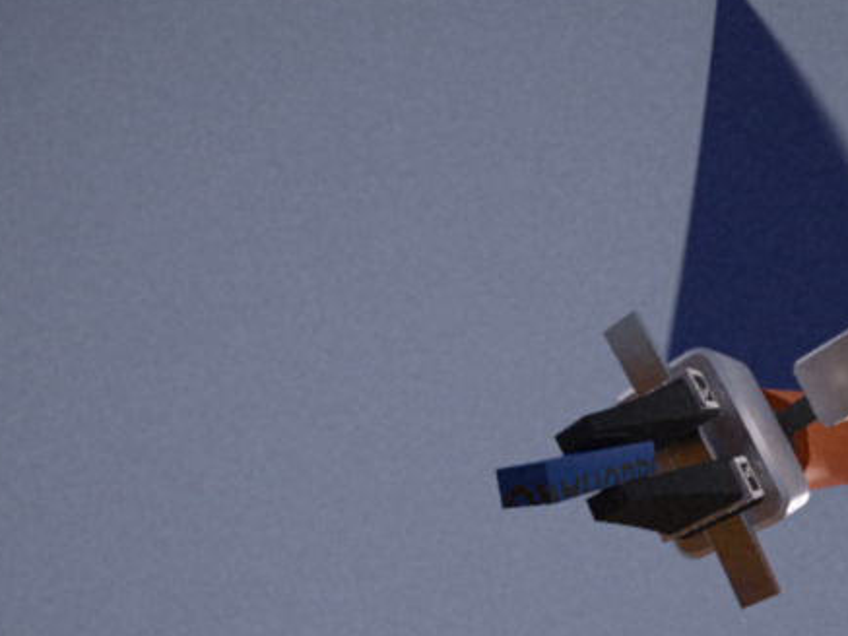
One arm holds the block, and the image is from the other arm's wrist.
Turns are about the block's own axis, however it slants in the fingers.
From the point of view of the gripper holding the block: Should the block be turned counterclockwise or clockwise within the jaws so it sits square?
Clockwise
